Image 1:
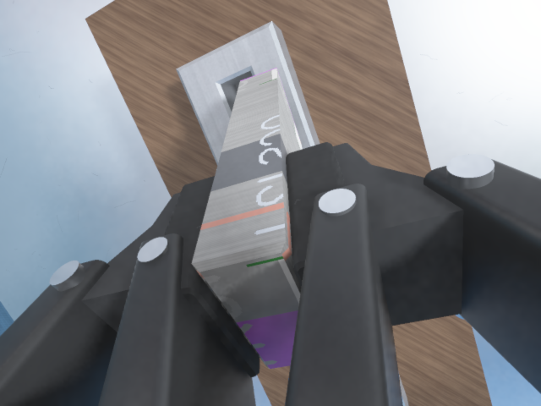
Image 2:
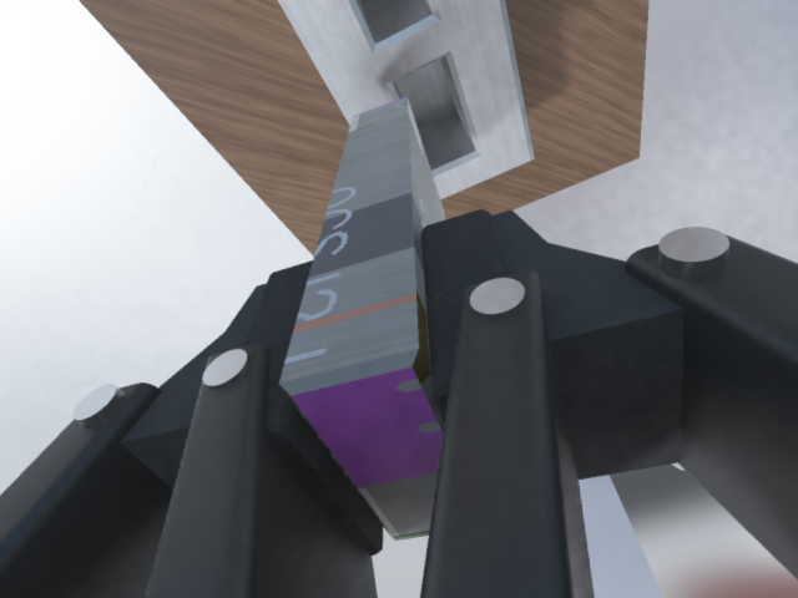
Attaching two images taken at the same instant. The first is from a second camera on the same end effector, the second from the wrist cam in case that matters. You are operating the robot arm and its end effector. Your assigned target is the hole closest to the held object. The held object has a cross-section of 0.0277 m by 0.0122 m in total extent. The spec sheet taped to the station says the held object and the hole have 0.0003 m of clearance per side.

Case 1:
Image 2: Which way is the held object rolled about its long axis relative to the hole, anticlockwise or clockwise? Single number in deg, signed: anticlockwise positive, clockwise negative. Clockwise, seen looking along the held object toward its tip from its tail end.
-4

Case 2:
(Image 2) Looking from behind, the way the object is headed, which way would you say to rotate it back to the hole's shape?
Counterclockwise.

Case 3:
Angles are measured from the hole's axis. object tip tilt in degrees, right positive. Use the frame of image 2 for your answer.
5

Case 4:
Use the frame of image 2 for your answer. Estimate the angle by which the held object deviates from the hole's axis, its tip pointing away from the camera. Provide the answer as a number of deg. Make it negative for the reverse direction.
20

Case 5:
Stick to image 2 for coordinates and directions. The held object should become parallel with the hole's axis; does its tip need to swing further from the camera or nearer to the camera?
Nearer
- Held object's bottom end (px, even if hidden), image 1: [272, 113]
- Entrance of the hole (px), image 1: [248, 114]
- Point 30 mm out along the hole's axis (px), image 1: [221, 122]
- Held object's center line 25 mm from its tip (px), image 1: [272, 148]
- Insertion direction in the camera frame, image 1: [0.21, -0.33, 0.92]
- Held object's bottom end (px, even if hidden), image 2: [401, 165]
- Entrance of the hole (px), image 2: [438, 122]
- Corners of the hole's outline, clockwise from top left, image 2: [393, 85], [447, 58], [477, 153], [432, 173]
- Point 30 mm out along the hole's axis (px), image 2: [474, 206]
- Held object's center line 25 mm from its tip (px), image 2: [401, 216]
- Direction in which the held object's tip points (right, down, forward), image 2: [0.01, -0.60, 0.80]
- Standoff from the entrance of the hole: 12 mm
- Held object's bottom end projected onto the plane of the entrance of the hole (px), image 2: [391, 133]
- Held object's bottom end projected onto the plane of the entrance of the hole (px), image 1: [278, 111]
